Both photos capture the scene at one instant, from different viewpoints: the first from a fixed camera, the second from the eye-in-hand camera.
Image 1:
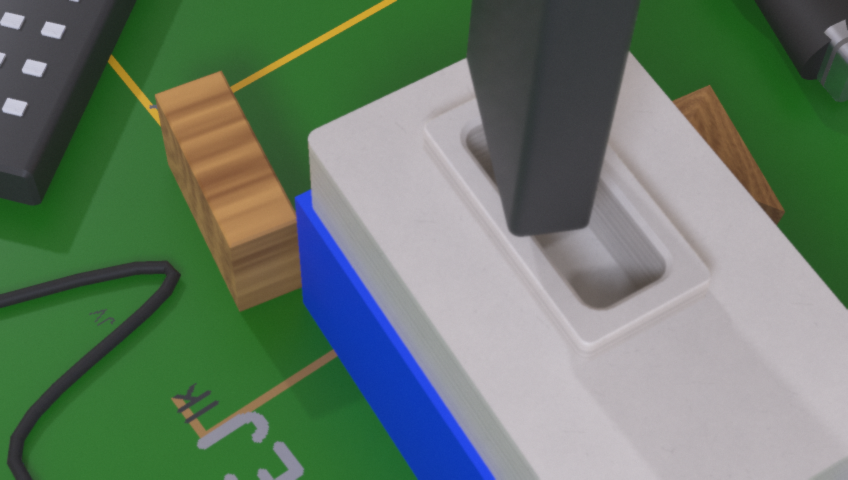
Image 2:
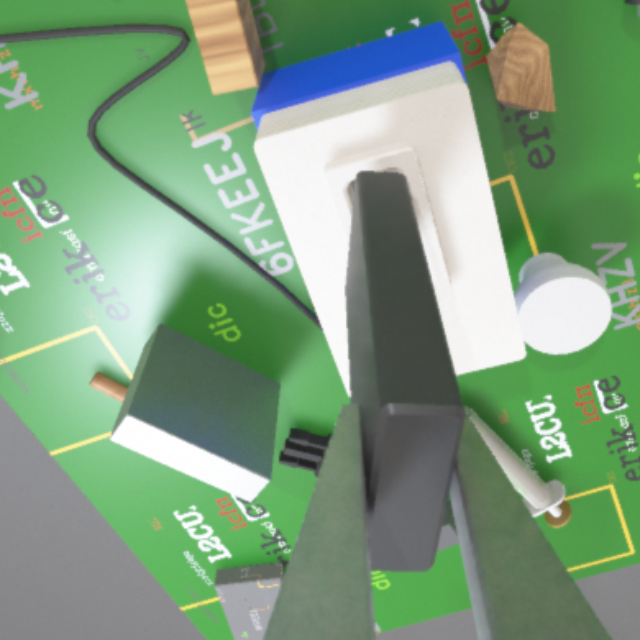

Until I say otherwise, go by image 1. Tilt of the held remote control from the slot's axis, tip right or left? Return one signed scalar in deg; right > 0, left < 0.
-1
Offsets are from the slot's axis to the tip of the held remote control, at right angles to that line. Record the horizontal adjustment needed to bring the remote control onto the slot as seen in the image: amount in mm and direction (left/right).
8.6 mm right
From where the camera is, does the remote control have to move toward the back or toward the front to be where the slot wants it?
front
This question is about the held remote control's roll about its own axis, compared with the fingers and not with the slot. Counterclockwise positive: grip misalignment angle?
-7°
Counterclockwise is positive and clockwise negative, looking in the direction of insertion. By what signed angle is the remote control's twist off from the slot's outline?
-21°
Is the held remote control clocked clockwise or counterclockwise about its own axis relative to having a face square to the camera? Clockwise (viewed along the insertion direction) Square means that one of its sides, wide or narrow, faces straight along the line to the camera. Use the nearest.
counterclockwise
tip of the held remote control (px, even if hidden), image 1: (525, 139)
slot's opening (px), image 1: (564, 198)
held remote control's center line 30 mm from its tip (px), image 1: (542, 34)
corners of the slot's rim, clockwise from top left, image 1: (458, 131), (537, 93), (675, 267), (593, 311)
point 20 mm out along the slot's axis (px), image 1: (575, 135)
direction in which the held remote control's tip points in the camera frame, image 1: [-0.04, 0.53, 0.85]
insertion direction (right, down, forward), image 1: [-0.02, 0.53, 0.85]
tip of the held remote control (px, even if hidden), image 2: (374, 234)
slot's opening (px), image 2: (391, 238)
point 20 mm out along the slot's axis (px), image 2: (396, 271)
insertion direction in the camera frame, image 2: [-0.03, -0.48, 0.88]
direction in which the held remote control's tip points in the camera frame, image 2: [-0.04, -0.48, 0.88]
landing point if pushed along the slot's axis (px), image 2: (372, 218)
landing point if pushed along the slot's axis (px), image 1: (521, 172)
